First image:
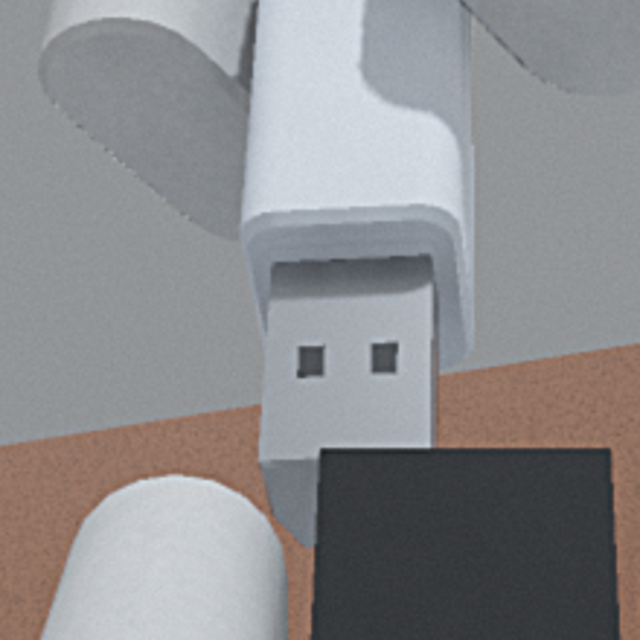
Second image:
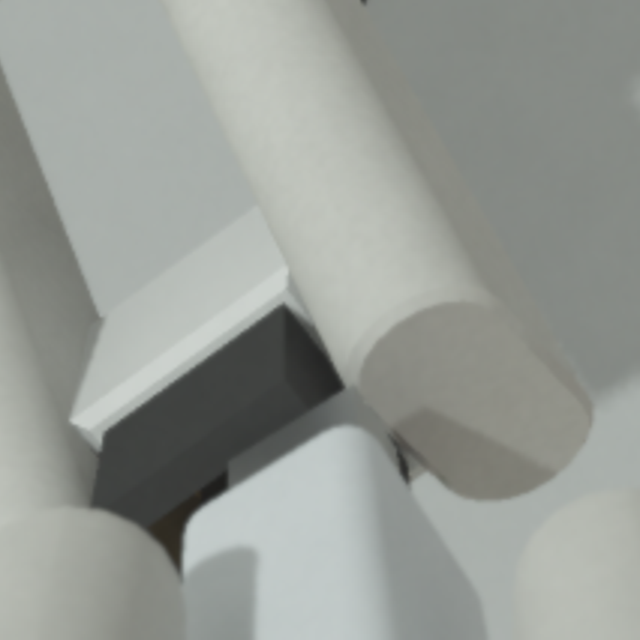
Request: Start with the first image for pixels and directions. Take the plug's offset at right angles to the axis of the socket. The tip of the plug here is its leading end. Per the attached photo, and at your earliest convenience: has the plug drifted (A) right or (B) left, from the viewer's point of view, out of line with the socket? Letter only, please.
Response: B
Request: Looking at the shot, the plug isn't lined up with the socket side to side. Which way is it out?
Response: Left
